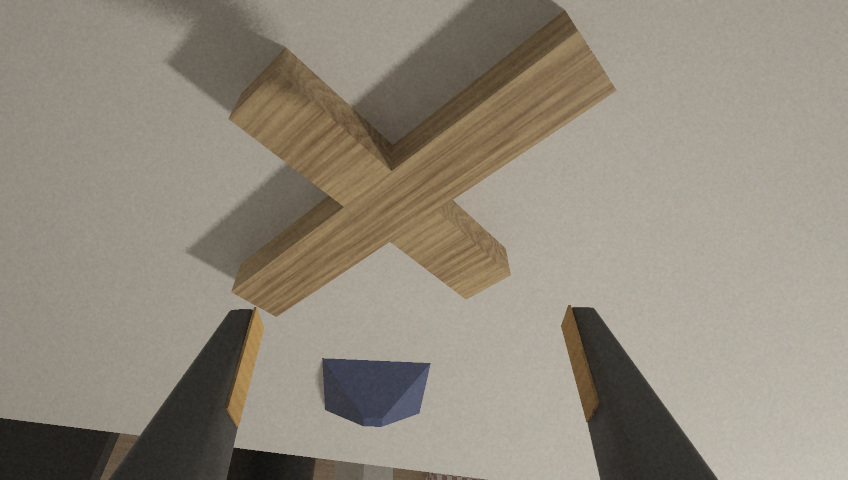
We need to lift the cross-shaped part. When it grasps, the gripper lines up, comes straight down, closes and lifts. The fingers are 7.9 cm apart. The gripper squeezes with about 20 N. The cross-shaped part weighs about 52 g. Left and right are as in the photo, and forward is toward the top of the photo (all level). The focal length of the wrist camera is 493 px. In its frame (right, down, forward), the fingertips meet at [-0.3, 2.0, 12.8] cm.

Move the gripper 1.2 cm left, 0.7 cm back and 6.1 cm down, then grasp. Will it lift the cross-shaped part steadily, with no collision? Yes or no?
Yes

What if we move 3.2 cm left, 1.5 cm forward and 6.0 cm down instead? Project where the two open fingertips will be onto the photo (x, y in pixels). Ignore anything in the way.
[190, 141] and [434, 141]

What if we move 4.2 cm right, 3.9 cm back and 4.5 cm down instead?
[422, 281] and [627, 280]
